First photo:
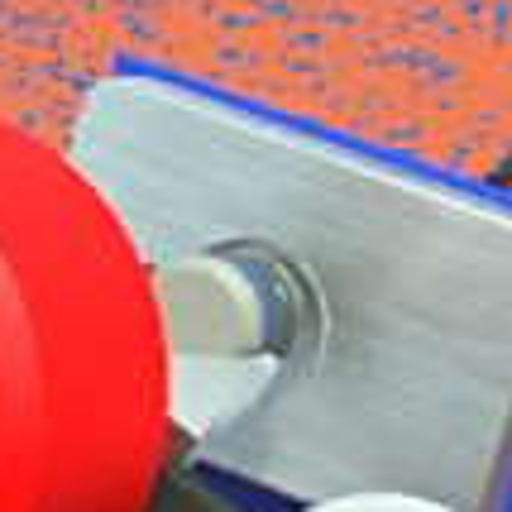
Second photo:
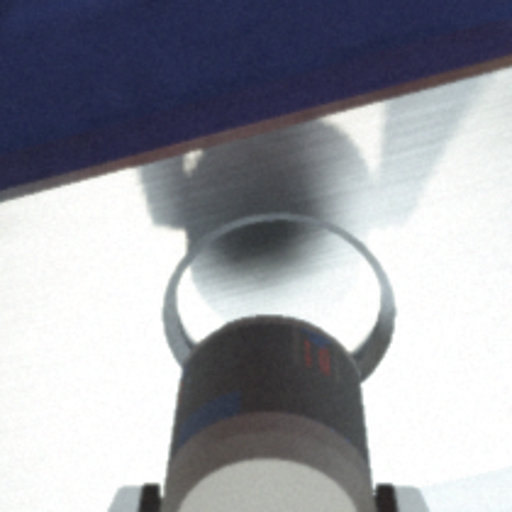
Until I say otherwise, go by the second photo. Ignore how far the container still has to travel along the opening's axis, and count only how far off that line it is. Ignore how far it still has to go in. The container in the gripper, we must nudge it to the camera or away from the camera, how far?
To the camera, 4 mm.

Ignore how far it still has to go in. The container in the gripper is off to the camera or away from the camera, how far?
Away from the camera, 4 mm.

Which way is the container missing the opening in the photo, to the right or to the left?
It's missing it to the left.

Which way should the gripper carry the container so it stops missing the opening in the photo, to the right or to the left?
It should carry it to the right.

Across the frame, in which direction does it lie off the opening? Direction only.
left
